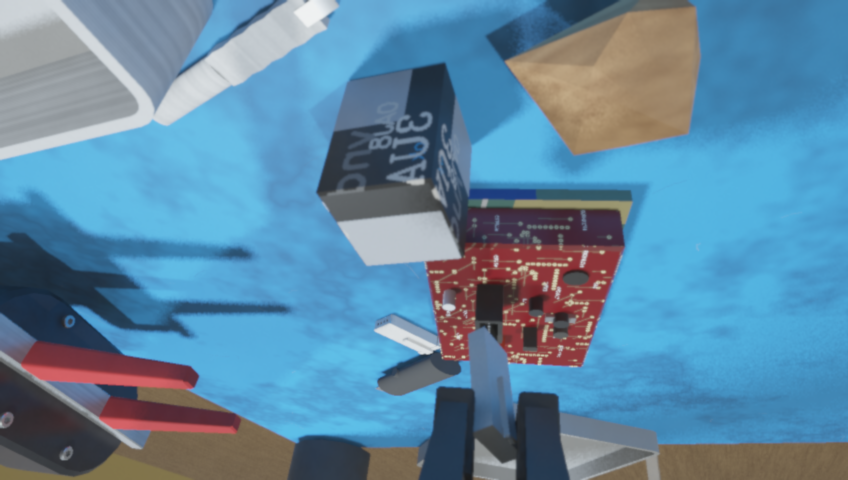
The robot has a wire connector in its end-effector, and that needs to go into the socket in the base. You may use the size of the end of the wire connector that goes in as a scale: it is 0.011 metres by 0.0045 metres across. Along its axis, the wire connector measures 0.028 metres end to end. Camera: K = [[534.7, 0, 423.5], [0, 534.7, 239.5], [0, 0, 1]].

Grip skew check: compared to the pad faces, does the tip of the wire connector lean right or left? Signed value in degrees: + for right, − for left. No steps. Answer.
-6

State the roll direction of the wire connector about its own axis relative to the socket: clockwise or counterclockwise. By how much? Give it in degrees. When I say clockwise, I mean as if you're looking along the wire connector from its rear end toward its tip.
30° counterclockwise

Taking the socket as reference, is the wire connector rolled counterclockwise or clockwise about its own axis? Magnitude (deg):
30° counterclockwise

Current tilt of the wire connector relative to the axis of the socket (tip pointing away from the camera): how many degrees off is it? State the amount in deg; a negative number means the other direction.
+20

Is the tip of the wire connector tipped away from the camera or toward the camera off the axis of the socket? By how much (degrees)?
20° away

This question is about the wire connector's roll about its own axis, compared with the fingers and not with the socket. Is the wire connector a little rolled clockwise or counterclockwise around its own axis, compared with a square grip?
Counterclockwise

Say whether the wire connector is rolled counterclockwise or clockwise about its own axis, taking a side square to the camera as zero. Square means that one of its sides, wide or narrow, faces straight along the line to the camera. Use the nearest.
Counterclockwise

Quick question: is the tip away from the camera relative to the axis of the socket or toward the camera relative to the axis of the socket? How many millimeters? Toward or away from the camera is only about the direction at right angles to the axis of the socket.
24.0 mm toward

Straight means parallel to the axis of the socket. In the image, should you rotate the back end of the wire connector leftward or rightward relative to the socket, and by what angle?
Leftward, 5°
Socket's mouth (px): [488, 332]
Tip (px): [487, 343]
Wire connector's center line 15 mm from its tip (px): [492, 392]
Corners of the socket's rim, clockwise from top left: [479, 323], [498, 323], [497, 341], [480, 340]
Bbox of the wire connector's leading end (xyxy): [467, 325, 506, 359]
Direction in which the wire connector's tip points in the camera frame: [0.03, -0.57, 0.82]
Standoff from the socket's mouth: 14.4 mm
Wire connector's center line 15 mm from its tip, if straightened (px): [485, 404]
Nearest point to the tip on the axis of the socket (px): [487, 379]
